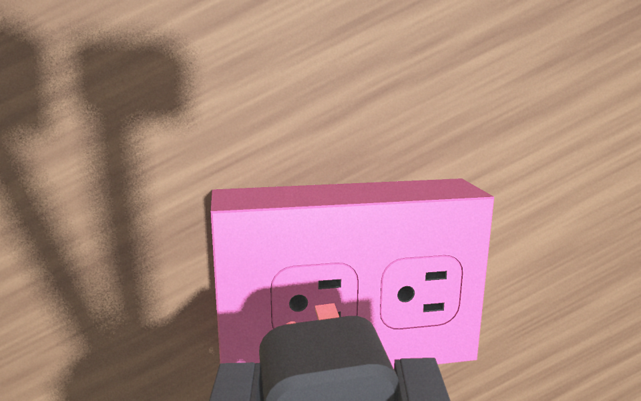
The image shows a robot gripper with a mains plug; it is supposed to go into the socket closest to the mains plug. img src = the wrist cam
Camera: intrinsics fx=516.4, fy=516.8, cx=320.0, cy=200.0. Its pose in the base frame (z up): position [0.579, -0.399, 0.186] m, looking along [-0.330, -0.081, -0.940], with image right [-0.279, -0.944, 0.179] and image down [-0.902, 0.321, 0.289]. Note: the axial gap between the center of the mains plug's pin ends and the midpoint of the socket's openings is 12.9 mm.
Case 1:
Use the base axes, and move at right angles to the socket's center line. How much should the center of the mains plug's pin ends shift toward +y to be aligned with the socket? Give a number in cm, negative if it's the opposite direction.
-0.42
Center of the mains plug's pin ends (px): (309, 324)
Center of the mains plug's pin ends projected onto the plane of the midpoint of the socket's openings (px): (303, 305)

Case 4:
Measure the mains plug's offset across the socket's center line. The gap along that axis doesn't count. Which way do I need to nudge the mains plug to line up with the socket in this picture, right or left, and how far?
Right, 4.2 mm

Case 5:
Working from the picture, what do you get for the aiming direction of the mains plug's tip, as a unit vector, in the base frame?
[0.09, -0.02, -1.00]

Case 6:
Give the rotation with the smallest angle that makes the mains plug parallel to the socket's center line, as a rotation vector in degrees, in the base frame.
[1, 5, 0]
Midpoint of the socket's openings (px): (315, 301)

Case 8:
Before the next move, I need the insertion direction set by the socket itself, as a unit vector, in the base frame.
[0.00, 0.00, -1.00]
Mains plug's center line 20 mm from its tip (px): (320, 365)
